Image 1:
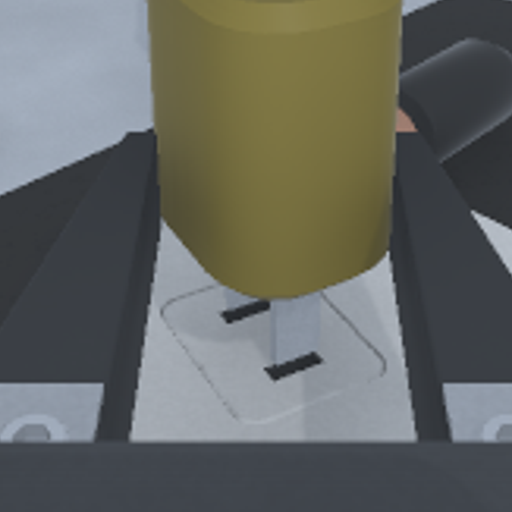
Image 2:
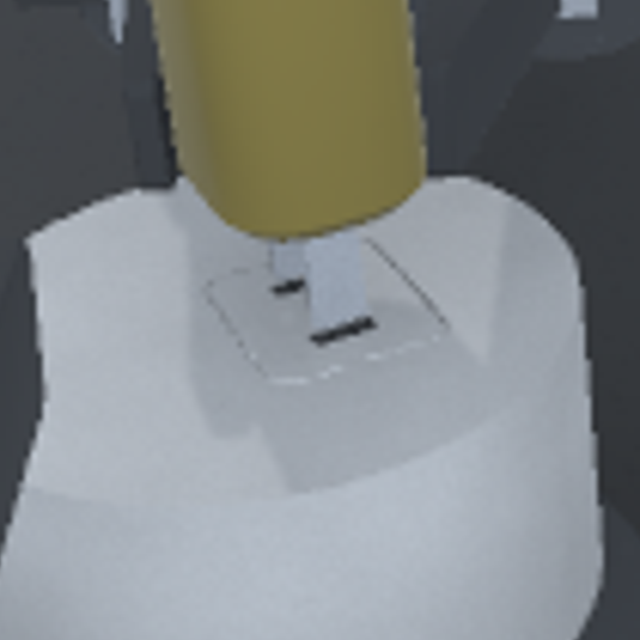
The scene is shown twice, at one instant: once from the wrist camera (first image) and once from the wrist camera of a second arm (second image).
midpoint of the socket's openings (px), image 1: (270, 336)
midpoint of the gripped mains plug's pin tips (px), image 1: (271, 328)
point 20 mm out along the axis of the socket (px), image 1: (269, 210)
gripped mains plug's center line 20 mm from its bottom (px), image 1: (270, 200)
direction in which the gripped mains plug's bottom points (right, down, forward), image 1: [0.00, 0.90, 0.44]
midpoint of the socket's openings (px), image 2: (323, 306)
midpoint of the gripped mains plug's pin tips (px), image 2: (320, 297)
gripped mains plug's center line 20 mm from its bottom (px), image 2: (297, 142)
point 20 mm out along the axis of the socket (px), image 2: (300, 152)
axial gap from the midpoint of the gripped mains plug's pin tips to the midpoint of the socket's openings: 1.4 mm
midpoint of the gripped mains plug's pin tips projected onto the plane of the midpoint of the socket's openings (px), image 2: (321, 307)
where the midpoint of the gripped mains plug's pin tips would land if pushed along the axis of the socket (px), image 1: (271, 336)
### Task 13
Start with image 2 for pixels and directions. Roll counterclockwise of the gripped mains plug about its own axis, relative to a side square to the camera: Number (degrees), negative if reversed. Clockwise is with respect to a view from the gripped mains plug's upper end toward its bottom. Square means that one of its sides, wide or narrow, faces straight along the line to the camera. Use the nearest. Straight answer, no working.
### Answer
16.8
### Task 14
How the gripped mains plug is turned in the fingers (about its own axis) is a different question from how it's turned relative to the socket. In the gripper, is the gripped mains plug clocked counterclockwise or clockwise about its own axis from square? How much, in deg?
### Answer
29.1° counterclockwise
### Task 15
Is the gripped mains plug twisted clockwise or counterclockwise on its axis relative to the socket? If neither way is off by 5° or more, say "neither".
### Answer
neither
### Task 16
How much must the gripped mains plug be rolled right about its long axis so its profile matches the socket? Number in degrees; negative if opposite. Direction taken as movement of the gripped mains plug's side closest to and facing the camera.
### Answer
0.0
